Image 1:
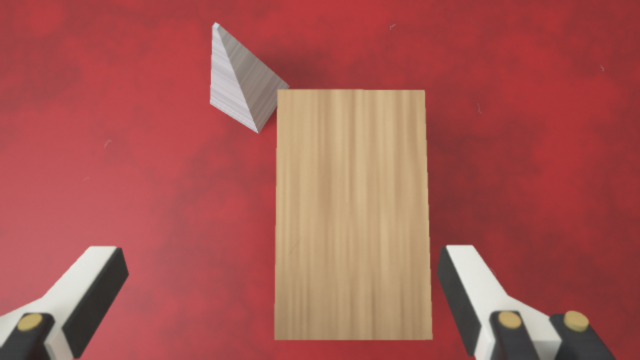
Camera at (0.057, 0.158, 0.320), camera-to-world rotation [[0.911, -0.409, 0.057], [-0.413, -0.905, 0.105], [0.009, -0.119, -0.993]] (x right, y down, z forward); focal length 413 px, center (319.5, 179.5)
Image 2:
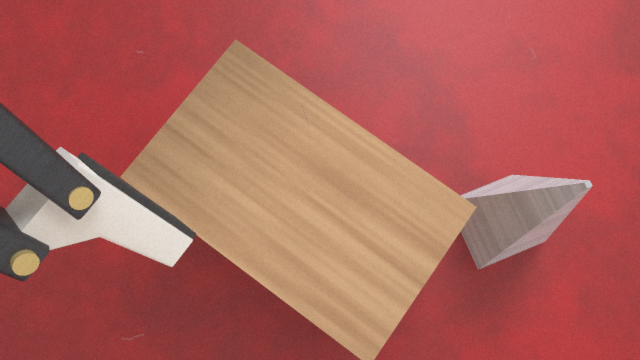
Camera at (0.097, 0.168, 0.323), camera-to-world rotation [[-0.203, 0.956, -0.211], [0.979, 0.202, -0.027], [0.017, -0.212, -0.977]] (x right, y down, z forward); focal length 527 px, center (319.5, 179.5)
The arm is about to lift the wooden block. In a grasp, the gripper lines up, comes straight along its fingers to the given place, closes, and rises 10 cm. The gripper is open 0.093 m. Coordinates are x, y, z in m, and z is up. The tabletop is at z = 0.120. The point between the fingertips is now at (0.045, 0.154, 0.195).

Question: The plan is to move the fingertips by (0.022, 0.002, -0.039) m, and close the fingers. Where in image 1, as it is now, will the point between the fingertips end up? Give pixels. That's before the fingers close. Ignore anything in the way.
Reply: (340, 225)

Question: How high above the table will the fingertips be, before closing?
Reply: 0.036 m

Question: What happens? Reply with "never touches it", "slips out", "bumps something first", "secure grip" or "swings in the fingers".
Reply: secure grip

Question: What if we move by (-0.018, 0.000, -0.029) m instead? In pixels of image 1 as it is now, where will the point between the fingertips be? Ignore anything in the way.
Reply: (244, 274)

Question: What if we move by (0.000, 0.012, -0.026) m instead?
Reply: (275, 224)
